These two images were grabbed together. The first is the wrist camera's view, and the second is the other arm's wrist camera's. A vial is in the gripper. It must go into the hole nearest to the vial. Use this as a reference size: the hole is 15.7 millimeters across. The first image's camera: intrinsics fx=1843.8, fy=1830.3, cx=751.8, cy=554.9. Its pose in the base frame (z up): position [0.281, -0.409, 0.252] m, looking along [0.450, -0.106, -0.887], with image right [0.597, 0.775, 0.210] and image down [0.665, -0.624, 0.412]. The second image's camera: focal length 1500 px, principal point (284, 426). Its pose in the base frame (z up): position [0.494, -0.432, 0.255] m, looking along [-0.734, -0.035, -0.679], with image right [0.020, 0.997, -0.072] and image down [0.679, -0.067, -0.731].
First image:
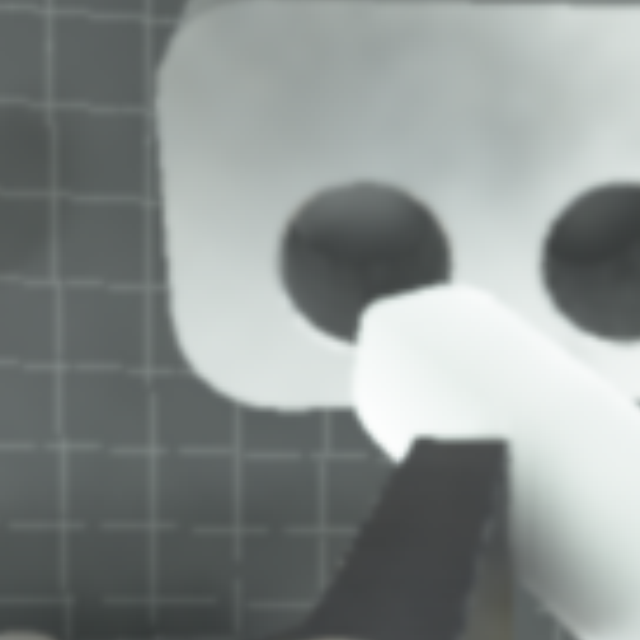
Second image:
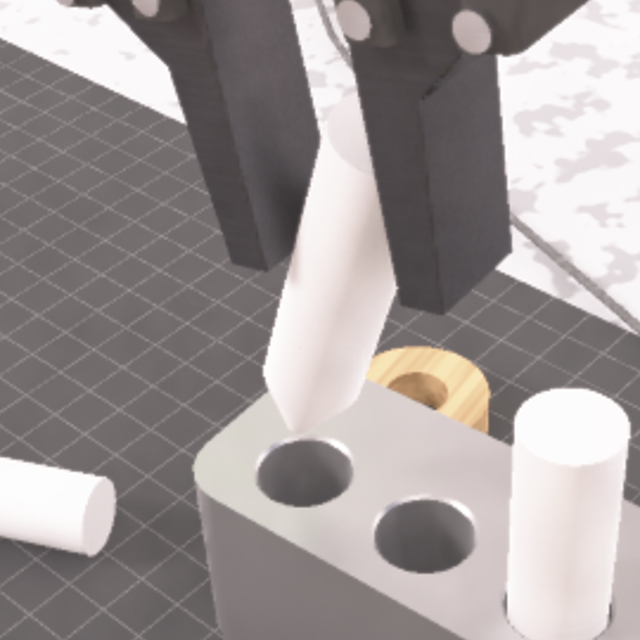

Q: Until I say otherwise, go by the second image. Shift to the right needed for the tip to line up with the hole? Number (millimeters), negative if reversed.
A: +0.3
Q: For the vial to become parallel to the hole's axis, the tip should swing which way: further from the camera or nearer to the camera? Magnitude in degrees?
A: nearer, 15 degrees
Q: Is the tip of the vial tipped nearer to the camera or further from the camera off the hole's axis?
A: further
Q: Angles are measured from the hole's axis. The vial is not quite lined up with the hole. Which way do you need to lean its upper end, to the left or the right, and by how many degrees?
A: To the left, 12°
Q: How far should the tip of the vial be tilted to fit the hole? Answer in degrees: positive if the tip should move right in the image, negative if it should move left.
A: +12°
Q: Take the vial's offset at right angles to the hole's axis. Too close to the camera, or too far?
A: Too close.
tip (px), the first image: (382, 322)
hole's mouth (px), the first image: (367, 267)
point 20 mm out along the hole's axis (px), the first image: (373, 333)
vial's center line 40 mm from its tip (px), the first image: (588, 500)
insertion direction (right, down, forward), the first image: [-0.21, -0.41, 0.89]
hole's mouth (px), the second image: (304, 470)
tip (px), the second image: (298, 423)
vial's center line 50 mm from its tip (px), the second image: (362, 214)
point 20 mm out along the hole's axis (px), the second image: (296, 378)
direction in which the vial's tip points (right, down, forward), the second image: [-0.16, 0.54, 0.83]
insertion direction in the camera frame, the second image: [0.07, 0.73, 0.68]
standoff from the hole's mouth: 12.1 mm
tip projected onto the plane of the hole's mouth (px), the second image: (303, 478)
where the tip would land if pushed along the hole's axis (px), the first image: (378, 283)
